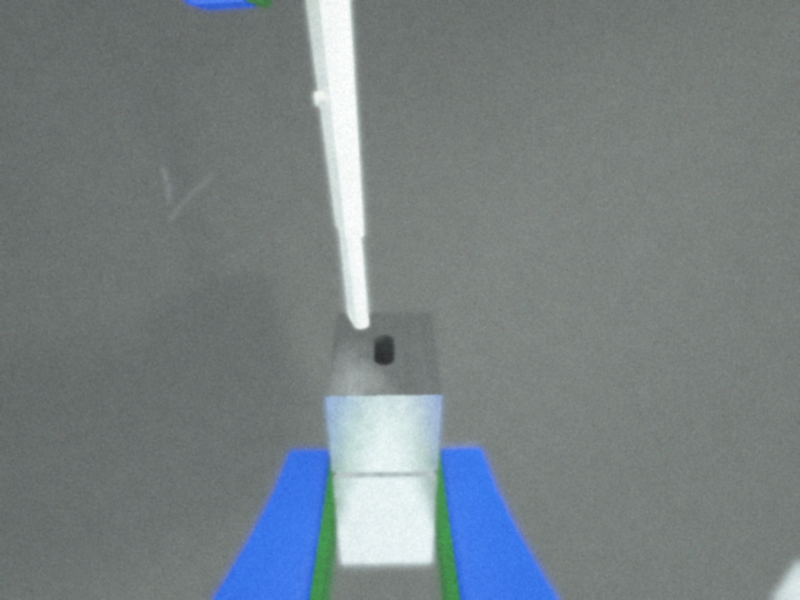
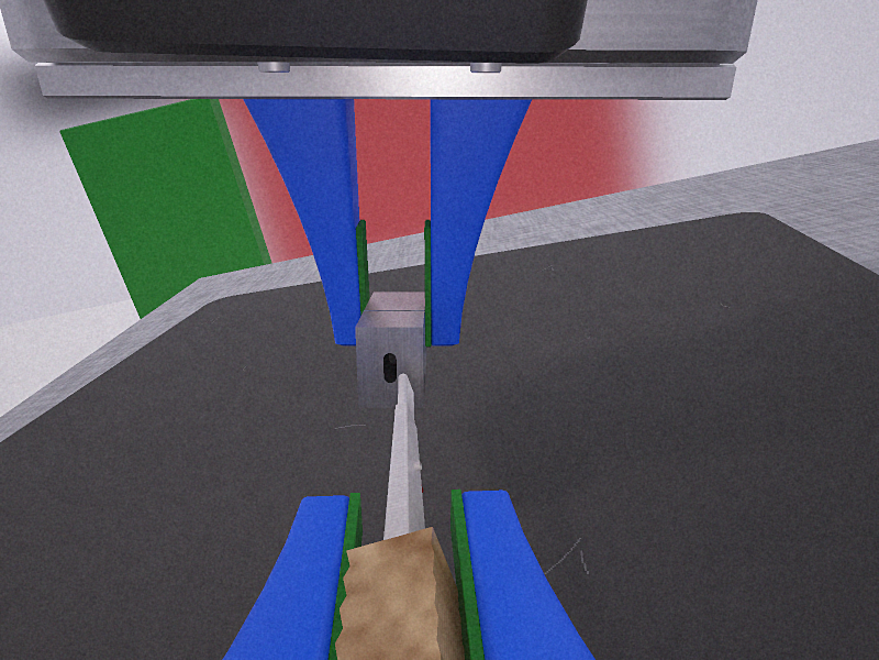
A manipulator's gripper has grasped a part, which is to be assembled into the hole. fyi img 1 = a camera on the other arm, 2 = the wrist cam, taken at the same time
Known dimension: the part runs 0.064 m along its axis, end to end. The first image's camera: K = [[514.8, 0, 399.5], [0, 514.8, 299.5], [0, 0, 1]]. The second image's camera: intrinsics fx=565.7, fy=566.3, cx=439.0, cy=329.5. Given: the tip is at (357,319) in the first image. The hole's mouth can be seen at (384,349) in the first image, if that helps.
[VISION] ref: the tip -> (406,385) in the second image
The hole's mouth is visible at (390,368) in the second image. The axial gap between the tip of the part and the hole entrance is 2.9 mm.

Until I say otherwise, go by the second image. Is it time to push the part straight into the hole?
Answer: No. Tilt the part's tail end 5° to the left and 7° nearer to the camera, pivoting on its tip. Turn it 17° clockwise, as seen from its tail end. Move the part 3.7 mm to the left and 1.7 mm nearer to the camera. Then slide it straight in.

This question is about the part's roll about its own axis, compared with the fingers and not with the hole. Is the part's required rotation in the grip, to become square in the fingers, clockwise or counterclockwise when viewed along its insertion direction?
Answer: Clockwise

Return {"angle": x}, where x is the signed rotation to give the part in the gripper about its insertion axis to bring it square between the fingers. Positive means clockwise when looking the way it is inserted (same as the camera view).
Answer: {"angle": 17}
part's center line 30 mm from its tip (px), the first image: (331,53)
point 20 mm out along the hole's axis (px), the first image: (381,195)
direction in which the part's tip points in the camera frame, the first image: [0.05, 0.91, 0.42]
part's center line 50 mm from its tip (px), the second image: (407,604)
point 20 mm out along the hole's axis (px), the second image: (379,410)
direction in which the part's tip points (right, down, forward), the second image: [-0.06, -0.40, 0.92]
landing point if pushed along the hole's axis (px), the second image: (406,379)
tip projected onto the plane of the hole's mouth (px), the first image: (358,338)
